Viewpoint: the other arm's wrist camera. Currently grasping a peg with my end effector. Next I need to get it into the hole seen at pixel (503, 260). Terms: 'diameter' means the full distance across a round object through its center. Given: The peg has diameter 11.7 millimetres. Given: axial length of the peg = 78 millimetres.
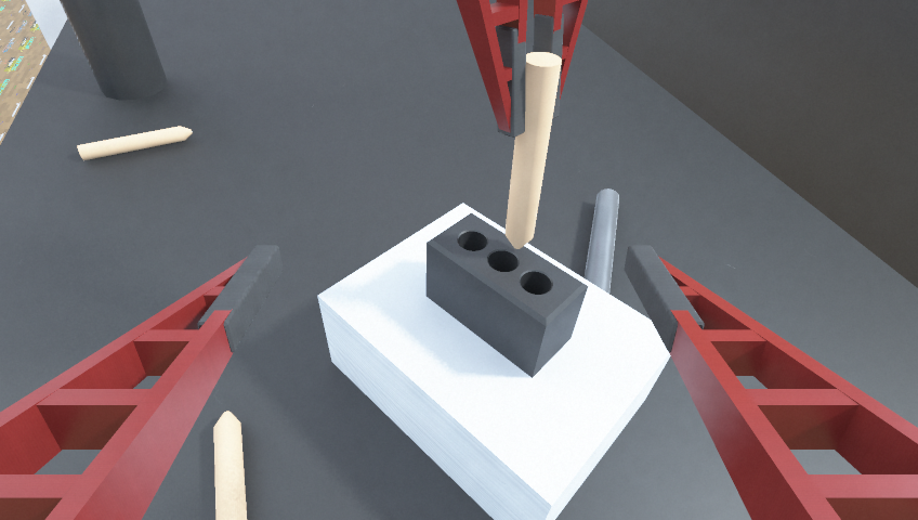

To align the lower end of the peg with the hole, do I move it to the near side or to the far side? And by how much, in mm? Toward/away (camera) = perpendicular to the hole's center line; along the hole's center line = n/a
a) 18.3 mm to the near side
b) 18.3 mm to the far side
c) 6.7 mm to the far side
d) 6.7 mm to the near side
d
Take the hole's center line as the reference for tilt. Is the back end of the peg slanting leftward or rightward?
It slants leftward.
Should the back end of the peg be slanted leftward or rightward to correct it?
It should be slanted rightward.
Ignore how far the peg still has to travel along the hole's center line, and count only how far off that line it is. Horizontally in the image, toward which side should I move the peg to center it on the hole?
The left.
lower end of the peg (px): (517,246)
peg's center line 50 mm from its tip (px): (531,139)
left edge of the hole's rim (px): (488,257)
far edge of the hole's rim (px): (505,250)
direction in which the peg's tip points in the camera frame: [-0.03, 0.73, 0.68]
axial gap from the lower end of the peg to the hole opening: 2.7 mm
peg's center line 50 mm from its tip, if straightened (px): (535,141)
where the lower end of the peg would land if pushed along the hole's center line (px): (516,251)
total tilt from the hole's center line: 2°
